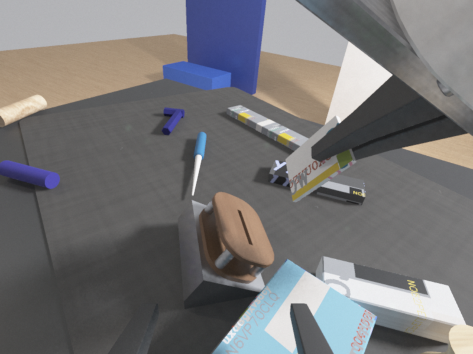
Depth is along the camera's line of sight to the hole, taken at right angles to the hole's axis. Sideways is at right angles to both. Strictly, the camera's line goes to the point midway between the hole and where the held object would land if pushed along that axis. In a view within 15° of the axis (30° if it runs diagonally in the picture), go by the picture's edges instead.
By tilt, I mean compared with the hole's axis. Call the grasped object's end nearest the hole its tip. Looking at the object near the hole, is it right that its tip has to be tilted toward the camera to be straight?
Yes

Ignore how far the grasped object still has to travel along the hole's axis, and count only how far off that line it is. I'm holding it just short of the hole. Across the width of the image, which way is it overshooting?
To the right.
